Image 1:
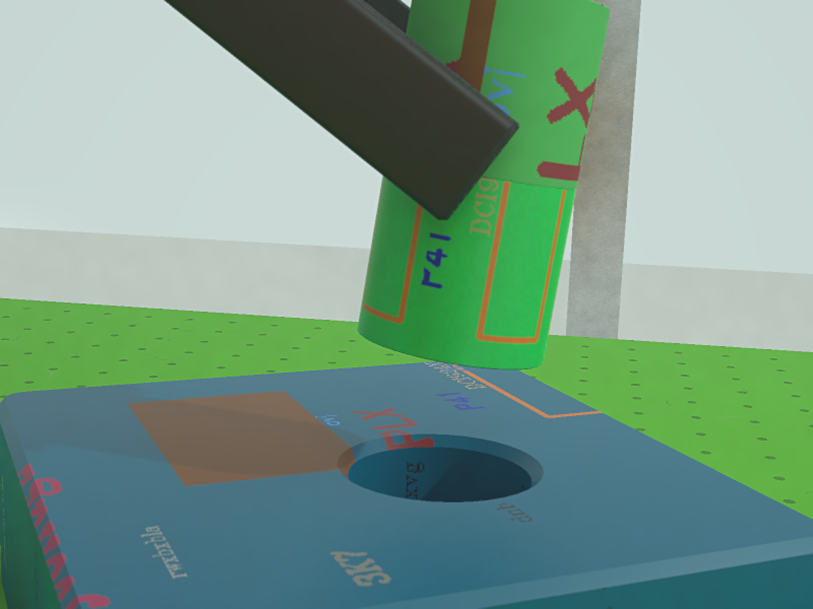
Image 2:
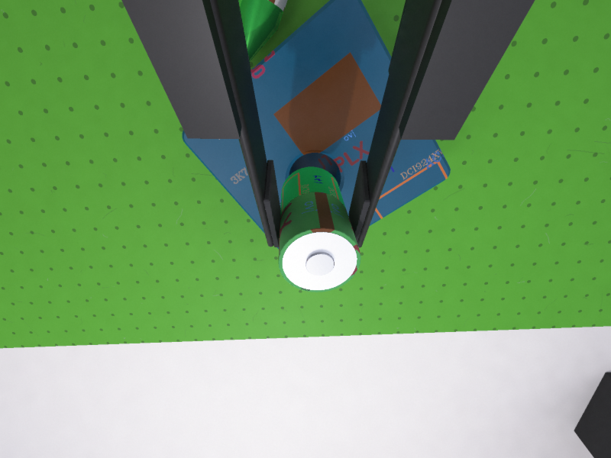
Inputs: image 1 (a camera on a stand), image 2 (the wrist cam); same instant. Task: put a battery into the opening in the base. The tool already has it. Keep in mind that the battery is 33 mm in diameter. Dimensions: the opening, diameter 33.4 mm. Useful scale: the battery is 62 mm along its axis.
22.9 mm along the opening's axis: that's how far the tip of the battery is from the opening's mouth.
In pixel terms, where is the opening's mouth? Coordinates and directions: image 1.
(440, 465)
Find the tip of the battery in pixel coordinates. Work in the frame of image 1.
(449, 346)
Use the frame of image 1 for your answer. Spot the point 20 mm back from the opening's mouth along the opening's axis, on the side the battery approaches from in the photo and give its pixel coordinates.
(444, 358)
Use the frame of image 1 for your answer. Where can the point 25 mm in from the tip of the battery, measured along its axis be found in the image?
(474, 205)
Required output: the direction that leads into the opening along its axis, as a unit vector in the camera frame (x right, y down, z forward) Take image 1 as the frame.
[-0.03, 0.98, 0.20]
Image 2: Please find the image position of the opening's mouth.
(314, 179)
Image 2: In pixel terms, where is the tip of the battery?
(310, 194)
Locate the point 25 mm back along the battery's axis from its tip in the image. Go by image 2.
(313, 216)
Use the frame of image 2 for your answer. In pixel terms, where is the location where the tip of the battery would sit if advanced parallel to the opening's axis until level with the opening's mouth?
(310, 181)
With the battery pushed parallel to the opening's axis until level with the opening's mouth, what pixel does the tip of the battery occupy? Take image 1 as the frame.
(444, 470)
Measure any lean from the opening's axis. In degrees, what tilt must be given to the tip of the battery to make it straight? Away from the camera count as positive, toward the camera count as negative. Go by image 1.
+2°
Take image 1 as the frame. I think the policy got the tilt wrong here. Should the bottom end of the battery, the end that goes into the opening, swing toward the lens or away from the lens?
away
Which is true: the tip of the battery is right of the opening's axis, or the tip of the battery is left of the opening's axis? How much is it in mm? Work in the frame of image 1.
0.9 mm right
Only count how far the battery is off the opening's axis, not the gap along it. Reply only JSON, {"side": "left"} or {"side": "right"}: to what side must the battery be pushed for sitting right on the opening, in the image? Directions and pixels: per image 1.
{"side": "left"}
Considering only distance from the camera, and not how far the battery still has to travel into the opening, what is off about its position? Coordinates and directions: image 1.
It is too close to the camera
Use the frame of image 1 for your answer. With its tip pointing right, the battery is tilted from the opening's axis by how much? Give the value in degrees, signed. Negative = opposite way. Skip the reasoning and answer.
-8
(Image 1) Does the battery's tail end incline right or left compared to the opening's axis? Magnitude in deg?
8 degrees right
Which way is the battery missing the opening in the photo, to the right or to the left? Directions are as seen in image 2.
It's missing it to the left.
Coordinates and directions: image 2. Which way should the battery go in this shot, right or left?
It should go right.
